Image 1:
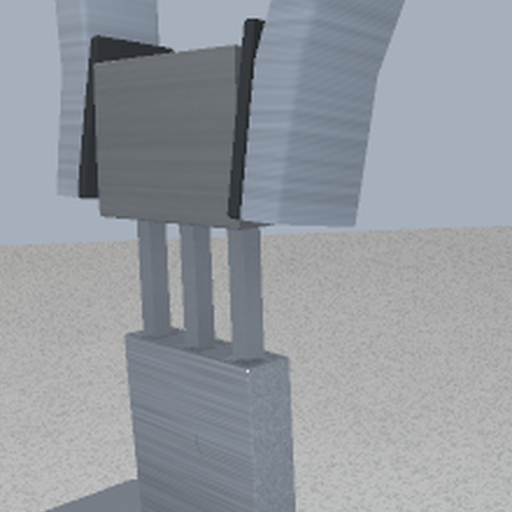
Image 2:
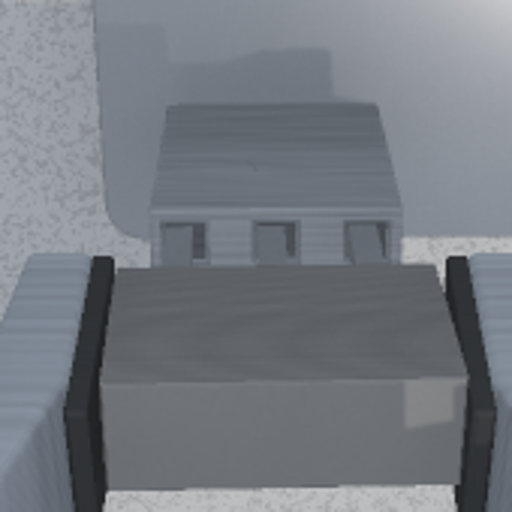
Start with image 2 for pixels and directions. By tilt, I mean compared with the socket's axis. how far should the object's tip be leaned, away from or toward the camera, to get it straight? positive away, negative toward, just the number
+2°
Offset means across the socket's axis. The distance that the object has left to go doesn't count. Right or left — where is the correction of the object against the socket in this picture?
Right
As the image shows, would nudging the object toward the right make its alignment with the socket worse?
No
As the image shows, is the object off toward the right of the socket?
No
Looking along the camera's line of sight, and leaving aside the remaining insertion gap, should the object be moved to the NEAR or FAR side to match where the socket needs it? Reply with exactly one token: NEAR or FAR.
FAR
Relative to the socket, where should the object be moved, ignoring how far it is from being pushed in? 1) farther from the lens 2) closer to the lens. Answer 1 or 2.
1
